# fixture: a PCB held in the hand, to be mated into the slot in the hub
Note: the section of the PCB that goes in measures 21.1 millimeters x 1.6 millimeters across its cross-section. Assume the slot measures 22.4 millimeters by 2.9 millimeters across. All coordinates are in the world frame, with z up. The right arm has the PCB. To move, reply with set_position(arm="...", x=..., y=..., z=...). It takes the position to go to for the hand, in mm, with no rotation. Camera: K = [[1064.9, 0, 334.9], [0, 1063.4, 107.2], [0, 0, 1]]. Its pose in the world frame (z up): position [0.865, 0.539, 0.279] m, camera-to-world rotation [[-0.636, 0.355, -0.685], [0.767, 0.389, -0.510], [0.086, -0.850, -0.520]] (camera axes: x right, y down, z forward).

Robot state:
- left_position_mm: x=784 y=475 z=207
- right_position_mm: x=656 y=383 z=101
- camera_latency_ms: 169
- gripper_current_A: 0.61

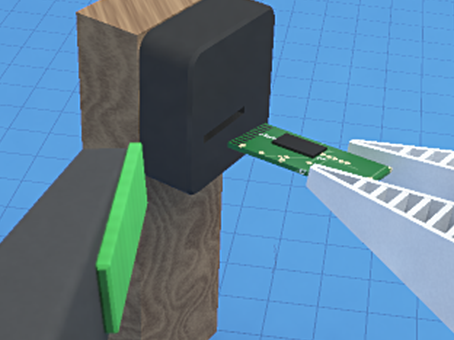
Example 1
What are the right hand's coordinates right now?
x=656 y=383 z=101
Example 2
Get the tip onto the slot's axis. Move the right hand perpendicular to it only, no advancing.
set_position(arm="right", x=651, y=382, z=97)
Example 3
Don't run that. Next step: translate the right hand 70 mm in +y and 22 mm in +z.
set_position(arm="right", x=656, y=453, z=123)
